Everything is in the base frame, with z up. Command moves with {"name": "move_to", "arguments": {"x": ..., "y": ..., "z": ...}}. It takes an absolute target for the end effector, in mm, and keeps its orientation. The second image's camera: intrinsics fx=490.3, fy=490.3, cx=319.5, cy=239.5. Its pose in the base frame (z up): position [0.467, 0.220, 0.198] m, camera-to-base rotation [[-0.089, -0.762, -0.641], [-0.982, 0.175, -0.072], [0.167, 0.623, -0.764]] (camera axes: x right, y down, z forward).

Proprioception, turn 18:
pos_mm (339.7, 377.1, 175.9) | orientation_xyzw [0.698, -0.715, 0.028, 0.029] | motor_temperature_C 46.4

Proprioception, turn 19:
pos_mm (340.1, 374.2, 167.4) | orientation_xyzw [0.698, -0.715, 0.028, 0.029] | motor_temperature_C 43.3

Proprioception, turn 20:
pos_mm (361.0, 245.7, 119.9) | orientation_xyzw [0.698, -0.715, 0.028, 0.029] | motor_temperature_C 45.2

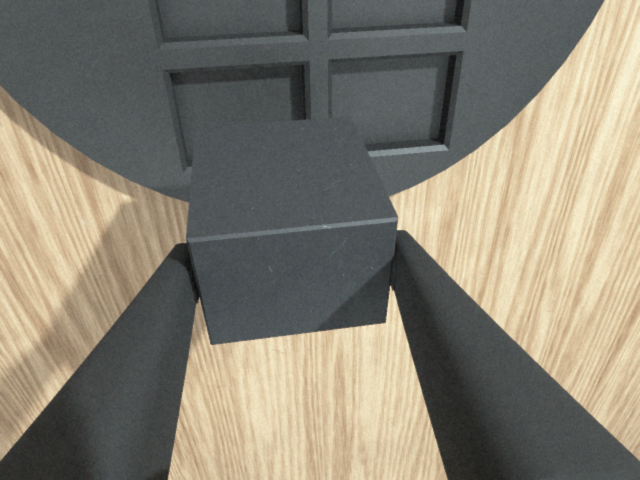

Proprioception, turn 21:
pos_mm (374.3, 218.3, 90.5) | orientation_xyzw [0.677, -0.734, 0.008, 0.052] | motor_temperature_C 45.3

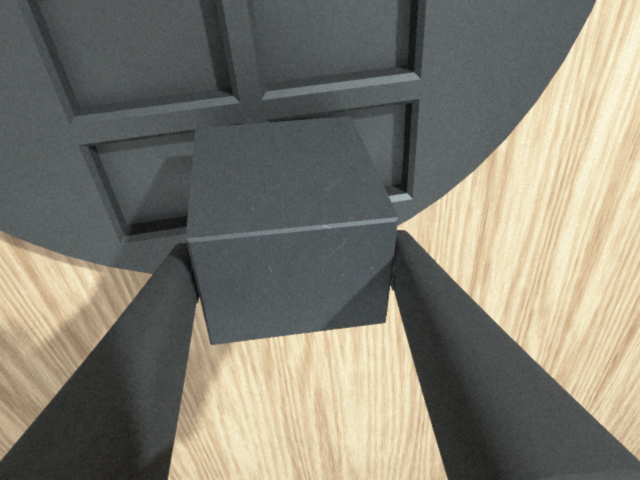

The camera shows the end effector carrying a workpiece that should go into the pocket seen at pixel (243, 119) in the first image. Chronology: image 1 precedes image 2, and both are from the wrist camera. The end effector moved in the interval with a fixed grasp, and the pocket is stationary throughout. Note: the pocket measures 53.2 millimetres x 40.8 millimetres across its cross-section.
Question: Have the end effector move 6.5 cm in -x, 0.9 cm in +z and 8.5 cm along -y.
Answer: {"name": "move_to", "arguments": {"x": 309.3, "y": 133.3, "z": 99.5}}

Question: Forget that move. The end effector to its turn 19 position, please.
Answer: {"name": "move_to", "arguments": {"x": 340.1, "y": 374.2, "z": 167.4}}
